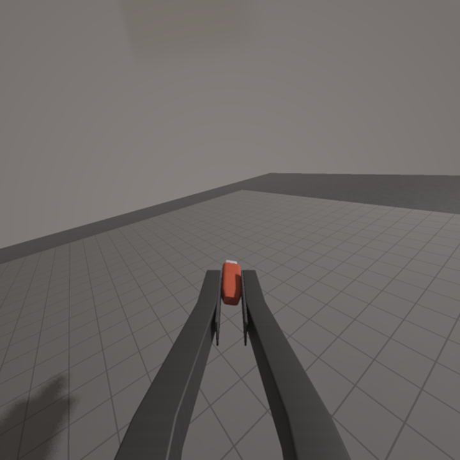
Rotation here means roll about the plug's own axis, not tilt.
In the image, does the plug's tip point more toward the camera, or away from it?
Away
